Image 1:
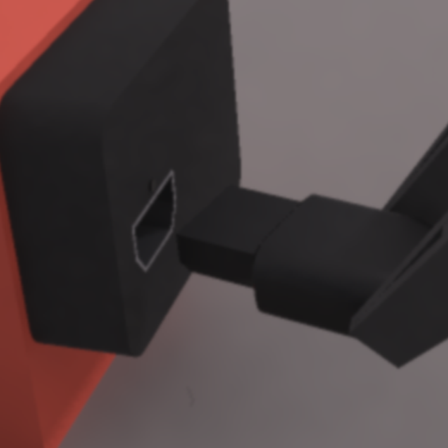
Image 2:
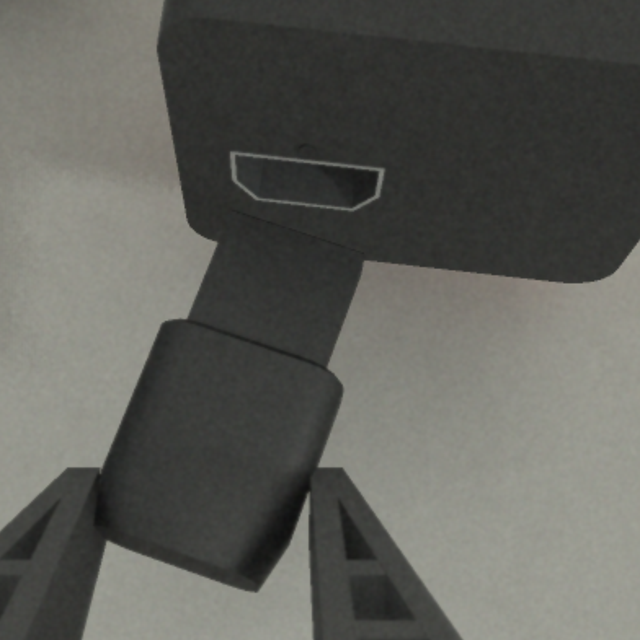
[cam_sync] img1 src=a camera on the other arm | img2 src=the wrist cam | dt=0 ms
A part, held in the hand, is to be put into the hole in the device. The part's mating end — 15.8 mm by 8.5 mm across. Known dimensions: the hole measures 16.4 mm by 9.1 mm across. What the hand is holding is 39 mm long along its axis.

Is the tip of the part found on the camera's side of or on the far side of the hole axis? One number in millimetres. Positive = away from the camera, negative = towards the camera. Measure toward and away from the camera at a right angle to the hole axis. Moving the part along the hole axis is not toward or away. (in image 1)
0.0
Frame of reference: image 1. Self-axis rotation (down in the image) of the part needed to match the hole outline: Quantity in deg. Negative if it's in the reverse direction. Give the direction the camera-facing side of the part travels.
0
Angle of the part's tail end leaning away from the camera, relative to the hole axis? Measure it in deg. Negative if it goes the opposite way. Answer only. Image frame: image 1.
-11
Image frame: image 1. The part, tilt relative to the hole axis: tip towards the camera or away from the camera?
Away
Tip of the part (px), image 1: x=205, y=231
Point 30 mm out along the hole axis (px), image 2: x=274, y=428
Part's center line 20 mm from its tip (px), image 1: x=316, y=259
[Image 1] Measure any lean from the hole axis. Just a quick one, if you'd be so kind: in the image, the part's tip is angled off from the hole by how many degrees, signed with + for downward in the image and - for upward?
-6°
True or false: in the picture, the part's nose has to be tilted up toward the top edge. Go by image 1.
False
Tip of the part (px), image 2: x=297, y=248
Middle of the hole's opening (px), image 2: x=306, y=183
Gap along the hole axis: 8.2 mm
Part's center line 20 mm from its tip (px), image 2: x=237, y=403
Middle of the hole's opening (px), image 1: x=155, y=224
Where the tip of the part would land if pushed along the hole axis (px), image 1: x=155, y=224
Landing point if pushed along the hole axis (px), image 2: x=305, y=183
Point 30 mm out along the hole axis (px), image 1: x=338, y=247
